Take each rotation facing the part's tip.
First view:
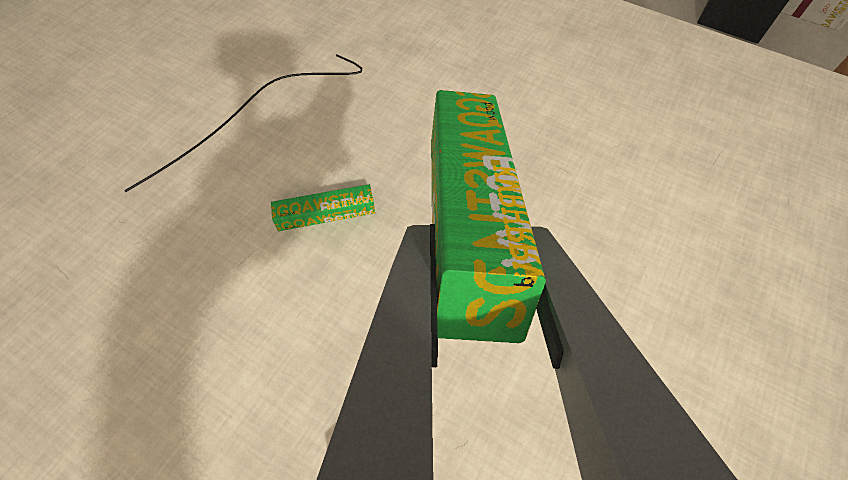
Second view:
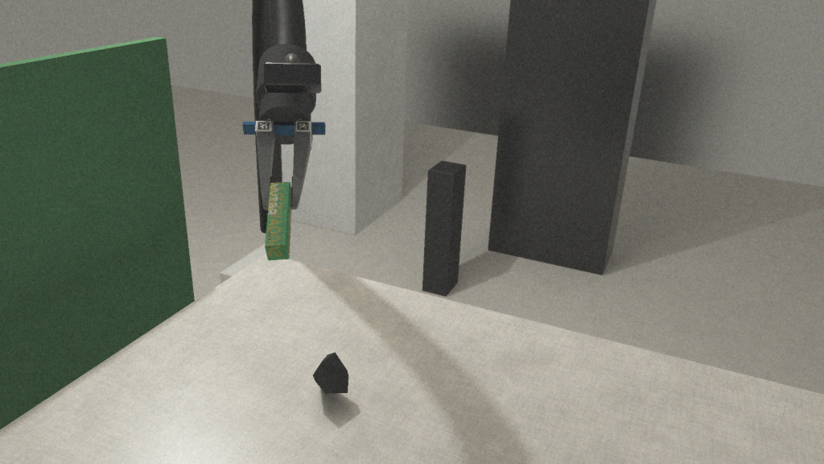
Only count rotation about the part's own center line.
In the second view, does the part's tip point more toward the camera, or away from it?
toward

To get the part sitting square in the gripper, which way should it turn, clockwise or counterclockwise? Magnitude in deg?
clockwise, 5°
